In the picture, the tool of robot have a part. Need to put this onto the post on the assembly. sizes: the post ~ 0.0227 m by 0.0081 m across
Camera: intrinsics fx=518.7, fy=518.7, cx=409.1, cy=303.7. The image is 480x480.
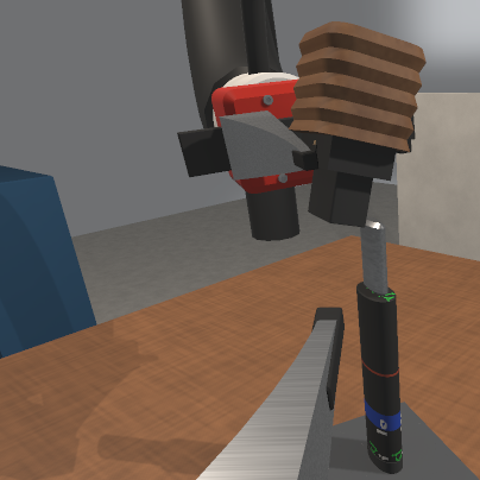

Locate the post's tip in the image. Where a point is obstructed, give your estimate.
(371, 219)

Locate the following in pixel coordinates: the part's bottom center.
(335, 219)

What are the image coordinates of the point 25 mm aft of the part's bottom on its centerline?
(343, 163)

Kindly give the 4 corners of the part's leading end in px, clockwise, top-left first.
(307, 211), (340, 216), (365, 227), (329, 223)

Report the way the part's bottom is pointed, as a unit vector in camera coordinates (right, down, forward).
[-0.18, 0.95, 0.24]

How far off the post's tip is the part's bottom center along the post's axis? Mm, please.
3.0 mm

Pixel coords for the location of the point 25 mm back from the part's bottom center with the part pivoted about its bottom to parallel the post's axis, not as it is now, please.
(330, 162)

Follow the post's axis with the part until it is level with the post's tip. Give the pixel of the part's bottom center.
(335, 225)

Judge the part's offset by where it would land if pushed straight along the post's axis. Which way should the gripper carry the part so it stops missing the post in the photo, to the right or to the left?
It should carry it to the right.

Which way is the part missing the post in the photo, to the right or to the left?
It's missing it to the left.

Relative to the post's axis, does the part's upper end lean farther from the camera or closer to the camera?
Farther

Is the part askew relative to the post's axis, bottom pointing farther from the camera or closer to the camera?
Closer

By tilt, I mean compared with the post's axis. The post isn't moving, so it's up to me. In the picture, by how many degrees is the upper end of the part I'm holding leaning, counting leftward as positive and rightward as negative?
-13.1°

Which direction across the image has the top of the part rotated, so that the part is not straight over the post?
Right

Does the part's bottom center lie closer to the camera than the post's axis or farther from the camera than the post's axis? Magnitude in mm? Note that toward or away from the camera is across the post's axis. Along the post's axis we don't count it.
Hard to tell from this view: probably between 16.0 mm closer and 6.0 mm closer. I'd look again from closer, or from another side.

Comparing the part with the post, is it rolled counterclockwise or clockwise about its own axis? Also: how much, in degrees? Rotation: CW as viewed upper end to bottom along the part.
1.8° clockwise
